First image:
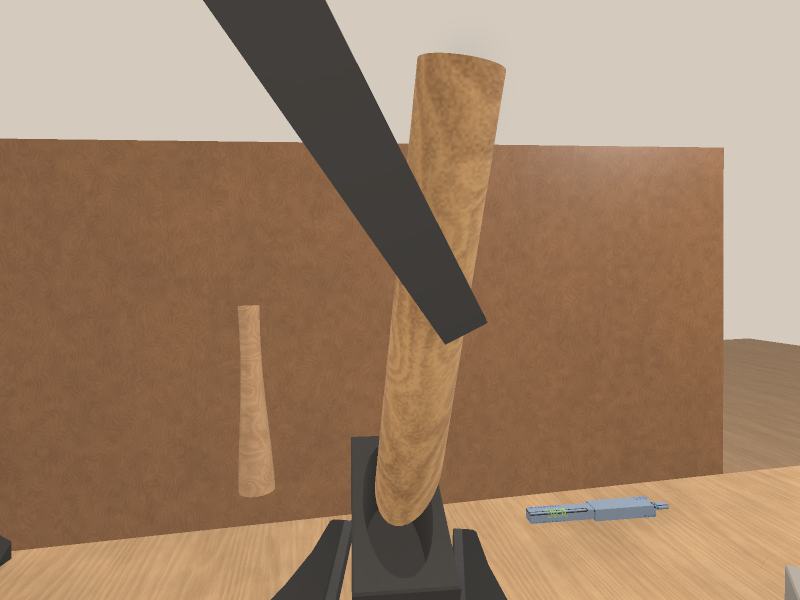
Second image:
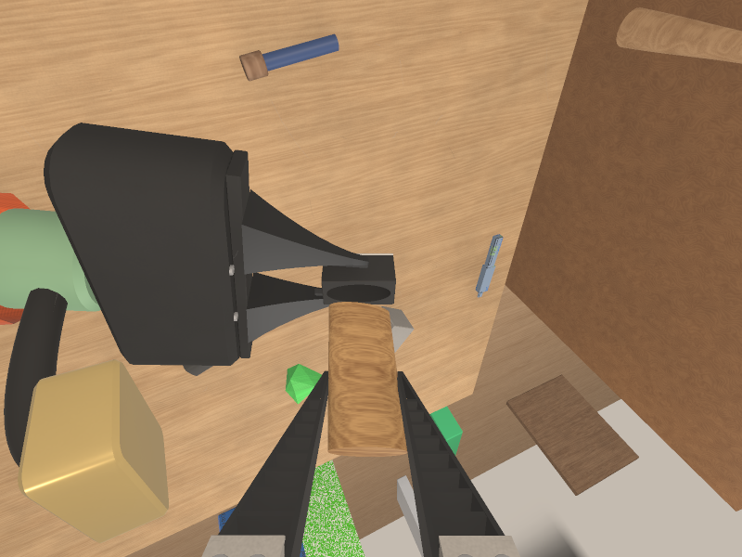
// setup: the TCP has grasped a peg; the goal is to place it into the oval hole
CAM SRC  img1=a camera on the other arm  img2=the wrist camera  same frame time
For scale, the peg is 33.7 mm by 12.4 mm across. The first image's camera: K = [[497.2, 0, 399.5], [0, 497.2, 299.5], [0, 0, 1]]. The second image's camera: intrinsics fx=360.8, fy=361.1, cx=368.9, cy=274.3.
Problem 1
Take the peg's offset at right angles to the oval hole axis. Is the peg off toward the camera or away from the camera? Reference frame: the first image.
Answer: away from the camera
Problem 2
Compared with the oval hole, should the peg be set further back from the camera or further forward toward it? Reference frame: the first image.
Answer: Further forward
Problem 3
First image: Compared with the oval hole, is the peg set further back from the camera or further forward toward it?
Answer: Further back
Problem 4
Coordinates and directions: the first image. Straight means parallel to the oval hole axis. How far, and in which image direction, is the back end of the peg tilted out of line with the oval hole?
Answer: 4° to the right
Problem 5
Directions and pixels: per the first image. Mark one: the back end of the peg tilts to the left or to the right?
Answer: right
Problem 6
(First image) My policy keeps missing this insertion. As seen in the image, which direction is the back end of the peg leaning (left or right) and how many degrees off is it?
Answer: Right, 4 degrees
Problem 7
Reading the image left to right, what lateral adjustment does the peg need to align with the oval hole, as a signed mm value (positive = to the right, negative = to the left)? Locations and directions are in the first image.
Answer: -2.6 mm
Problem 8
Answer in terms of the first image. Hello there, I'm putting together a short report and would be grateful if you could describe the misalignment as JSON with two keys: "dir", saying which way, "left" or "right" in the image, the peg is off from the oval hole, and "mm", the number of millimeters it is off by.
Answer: {"dir": "right", "mm": 2.6}
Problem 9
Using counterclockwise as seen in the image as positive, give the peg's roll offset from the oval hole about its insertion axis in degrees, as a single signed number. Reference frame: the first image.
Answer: -16
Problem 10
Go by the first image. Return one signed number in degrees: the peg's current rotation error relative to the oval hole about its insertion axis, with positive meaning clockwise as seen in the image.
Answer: 16
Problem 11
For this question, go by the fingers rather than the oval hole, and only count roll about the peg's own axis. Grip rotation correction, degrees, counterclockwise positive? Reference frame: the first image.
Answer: +17°
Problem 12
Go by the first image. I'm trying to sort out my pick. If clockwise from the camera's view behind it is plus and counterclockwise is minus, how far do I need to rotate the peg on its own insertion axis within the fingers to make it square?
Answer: -17°
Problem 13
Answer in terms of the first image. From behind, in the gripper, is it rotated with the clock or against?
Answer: with
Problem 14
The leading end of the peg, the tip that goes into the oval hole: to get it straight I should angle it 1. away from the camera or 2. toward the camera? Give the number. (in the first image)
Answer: 1
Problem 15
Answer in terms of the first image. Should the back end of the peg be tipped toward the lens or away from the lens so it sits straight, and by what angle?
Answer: Toward the lens, 3°
